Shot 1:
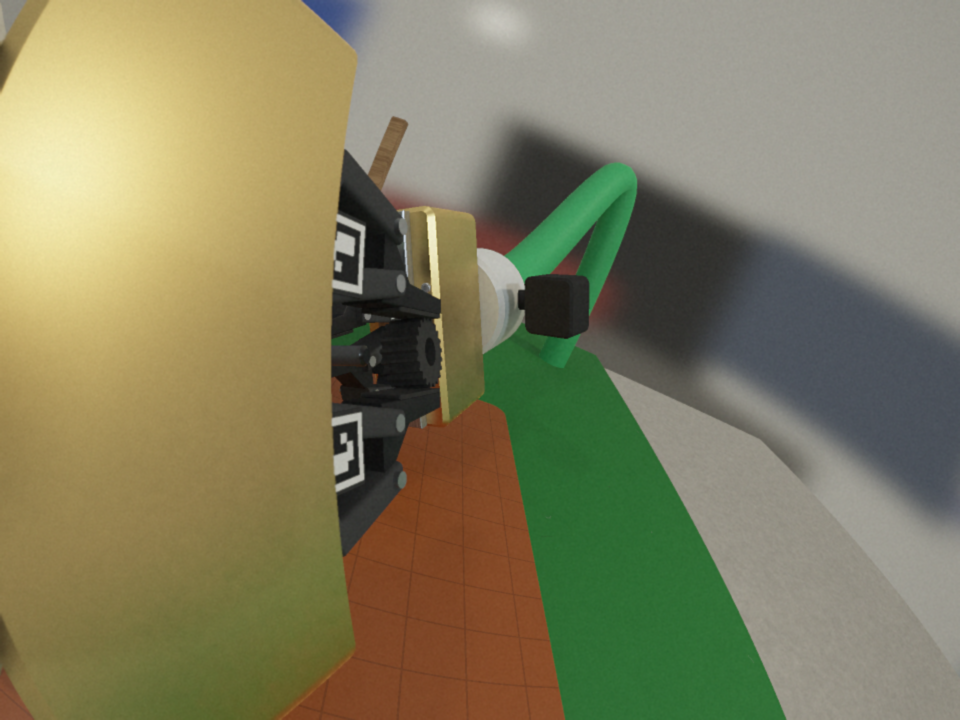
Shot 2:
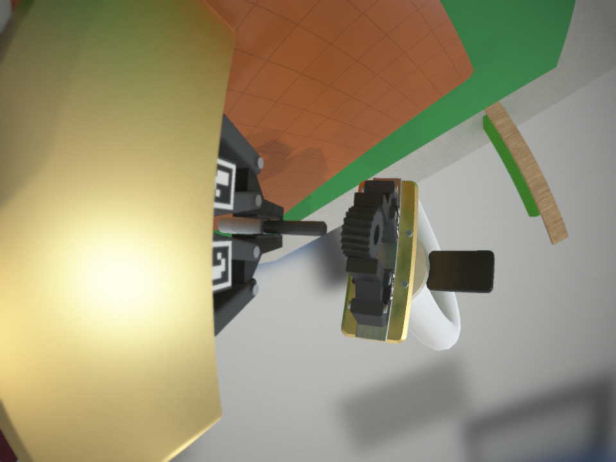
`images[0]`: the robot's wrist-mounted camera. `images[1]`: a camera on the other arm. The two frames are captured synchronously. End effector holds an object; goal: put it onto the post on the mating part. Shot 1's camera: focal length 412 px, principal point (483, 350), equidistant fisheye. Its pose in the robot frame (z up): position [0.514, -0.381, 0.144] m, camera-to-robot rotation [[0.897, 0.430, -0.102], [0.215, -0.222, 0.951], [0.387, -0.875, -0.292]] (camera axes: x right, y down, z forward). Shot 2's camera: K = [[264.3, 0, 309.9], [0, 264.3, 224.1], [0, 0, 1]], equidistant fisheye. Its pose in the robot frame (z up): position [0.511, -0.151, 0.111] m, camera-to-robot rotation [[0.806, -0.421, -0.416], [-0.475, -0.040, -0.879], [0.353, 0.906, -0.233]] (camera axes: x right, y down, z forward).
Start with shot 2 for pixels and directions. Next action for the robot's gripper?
Tilt the object's back end 5 degrees up in the image, pivoting on its leading end. Move the object 1.1 mm toward the camera. Then slide it straight on.
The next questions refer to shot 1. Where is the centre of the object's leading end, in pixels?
(396, 354)
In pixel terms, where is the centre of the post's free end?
(366, 355)
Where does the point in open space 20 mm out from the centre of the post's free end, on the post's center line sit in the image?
(420, 356)
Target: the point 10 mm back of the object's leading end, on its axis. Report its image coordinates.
(424, 352)
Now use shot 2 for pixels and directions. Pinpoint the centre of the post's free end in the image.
(325, 228)
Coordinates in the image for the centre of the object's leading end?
(350, 231)
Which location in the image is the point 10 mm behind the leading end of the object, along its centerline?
(371, 234)
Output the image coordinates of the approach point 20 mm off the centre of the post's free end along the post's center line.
(367, 230)
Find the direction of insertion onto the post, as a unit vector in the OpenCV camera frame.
[-0.89, -0.03, 0.46]
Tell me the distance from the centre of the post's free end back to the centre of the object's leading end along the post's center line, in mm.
11.8
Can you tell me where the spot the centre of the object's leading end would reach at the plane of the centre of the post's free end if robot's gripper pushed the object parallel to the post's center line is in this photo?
(326, 230)
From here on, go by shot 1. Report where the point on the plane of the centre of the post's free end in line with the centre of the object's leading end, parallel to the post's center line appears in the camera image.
(365, 354)
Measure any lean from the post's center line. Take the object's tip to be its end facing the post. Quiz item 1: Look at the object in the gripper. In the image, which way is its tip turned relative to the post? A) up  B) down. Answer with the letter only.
B
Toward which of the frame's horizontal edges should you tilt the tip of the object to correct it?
Toward the top edge
